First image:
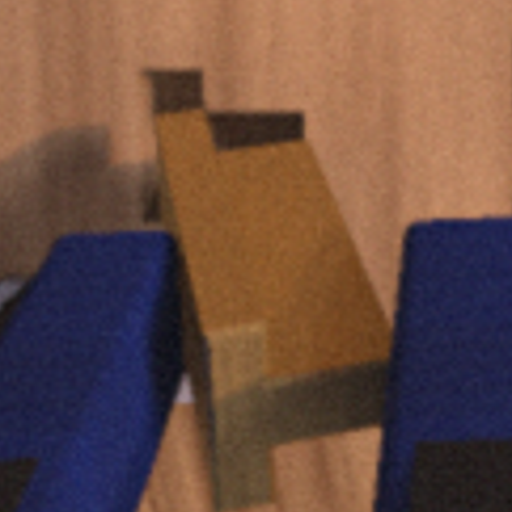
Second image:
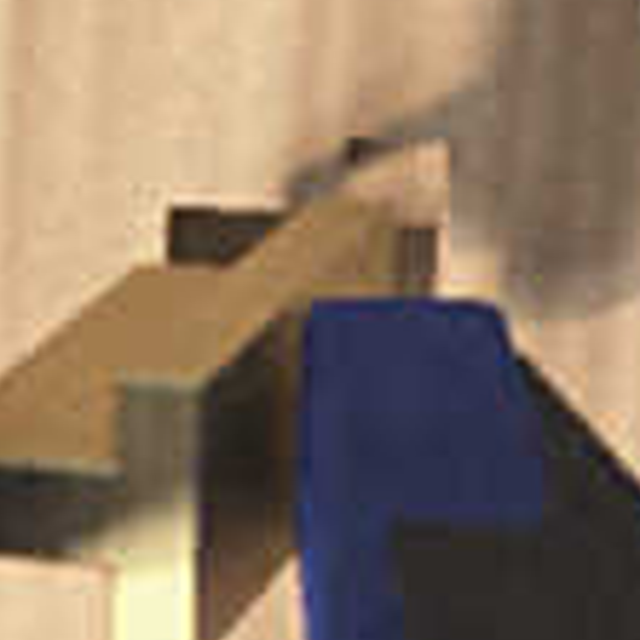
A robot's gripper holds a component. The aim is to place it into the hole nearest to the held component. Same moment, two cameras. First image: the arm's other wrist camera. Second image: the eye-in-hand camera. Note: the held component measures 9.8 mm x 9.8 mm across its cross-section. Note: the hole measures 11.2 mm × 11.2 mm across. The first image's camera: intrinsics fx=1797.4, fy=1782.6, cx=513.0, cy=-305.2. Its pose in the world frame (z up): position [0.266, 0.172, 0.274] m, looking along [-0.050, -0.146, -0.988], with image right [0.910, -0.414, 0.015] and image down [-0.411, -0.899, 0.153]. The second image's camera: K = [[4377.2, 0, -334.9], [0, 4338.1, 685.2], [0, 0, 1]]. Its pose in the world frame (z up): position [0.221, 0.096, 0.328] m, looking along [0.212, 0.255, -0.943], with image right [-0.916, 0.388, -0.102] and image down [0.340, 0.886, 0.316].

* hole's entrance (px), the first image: (222, 146)
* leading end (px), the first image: (235, 174)
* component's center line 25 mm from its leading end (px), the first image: (295, 365)
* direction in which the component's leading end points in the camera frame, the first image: [-0.27, -0.14, 0.95]
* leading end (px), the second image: (265, 315)
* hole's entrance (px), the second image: (304, 274)
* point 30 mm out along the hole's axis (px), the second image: (337, 478)
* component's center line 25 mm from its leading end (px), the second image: (90, 479)
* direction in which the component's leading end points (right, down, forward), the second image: [0.35, -0.30, 0.89]
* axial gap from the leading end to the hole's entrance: 5.6 mm
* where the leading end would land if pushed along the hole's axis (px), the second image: (261, 282)
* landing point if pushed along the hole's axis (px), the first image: (246, 140)

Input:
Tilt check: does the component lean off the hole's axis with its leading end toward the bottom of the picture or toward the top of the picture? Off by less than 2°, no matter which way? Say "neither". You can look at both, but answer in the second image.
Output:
neither

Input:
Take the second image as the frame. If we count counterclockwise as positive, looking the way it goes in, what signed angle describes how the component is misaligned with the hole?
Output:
2°

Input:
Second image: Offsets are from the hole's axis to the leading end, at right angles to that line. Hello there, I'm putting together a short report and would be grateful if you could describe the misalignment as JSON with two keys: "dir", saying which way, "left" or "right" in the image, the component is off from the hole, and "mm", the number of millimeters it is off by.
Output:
{"dir": "left", "mm": 1.7}

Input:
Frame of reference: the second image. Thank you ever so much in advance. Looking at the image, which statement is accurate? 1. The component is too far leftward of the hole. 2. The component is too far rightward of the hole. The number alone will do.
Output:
1

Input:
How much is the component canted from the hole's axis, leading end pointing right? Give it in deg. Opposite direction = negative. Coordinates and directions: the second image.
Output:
+15

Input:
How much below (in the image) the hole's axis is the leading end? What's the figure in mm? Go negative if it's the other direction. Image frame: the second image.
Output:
+0.4
